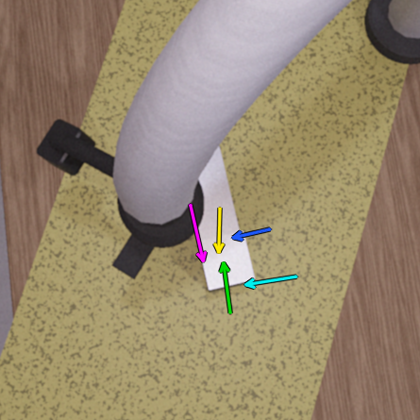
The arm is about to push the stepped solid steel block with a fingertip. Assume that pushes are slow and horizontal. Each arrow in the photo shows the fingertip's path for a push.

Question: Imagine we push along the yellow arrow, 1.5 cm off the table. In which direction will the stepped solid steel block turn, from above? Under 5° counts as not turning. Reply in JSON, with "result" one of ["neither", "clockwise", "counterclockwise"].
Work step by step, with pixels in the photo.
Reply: The push goes from (219, 208) to (218, 251).
In the photo, it goes mostly down.
The center of mass is at (219, 239).
The push's line passes through the center of mass.
Pushing down, through the center of mass, slides it with almost no turn.
Answer: {"result": "neither"}
